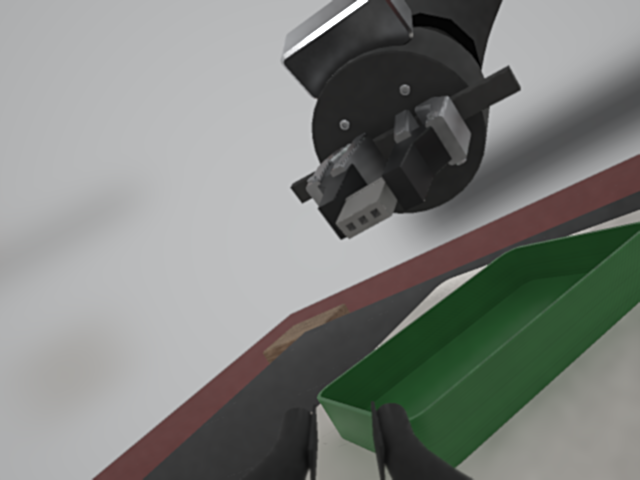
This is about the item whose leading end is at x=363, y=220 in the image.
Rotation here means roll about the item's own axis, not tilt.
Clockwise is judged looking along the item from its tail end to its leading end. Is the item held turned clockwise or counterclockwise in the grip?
Clockwise

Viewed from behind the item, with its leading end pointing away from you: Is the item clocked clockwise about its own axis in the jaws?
Yes

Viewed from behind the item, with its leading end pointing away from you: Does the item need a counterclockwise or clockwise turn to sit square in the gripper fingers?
Counterclockwise

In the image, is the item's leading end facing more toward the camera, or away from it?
Toward
